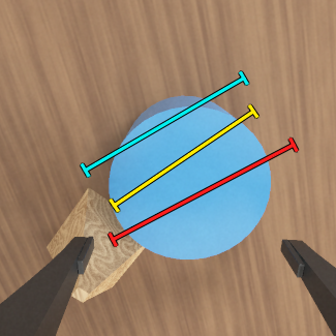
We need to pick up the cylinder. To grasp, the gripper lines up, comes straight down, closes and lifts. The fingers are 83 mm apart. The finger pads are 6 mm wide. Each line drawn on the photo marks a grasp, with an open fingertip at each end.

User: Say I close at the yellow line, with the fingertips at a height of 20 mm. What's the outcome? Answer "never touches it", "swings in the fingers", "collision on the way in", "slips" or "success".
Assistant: success
